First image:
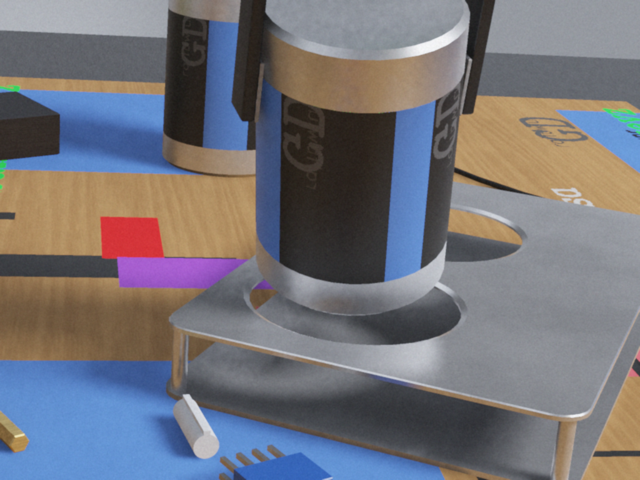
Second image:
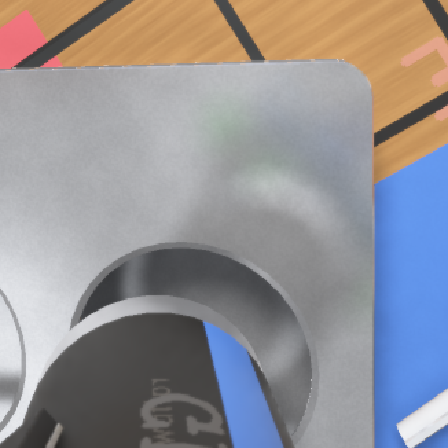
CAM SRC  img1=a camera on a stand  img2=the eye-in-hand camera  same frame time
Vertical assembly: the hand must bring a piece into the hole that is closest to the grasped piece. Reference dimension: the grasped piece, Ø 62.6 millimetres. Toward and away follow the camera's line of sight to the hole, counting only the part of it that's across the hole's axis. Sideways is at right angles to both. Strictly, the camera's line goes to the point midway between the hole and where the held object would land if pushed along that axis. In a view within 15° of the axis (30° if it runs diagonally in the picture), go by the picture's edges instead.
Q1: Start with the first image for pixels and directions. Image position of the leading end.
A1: (349, 259)
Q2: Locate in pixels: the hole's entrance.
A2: (355, 299)
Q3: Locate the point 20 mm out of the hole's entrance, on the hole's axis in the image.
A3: (360, 242)
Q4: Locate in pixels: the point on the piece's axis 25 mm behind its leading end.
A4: (353, 197)
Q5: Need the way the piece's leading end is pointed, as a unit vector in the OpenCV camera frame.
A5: [-0.03, 0.81, 0.59]
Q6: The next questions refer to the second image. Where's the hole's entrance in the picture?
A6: (188, 366)
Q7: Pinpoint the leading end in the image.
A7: (152, 405)
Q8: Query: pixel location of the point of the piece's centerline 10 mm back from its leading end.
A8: (152, 427)
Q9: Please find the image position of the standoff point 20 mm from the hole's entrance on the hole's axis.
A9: (170, 409)
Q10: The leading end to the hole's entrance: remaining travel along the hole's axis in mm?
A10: 11 mm
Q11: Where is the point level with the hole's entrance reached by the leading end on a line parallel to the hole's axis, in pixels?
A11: (162, 383)
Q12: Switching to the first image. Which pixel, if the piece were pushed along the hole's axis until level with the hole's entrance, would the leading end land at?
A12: (347, 289)
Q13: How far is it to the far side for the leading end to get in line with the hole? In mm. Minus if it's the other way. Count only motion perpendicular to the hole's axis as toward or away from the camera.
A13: -9
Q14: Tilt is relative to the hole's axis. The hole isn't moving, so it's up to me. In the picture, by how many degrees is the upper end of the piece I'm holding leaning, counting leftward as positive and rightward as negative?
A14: 1.7°
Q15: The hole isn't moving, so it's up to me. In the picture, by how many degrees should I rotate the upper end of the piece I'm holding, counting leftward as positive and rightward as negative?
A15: -1.7°
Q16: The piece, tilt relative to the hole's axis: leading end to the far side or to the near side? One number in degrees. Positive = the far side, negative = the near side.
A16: +17.4
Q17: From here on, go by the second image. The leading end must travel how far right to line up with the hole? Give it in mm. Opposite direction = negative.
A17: +5
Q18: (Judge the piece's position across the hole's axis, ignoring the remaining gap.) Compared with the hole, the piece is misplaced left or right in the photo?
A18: Left
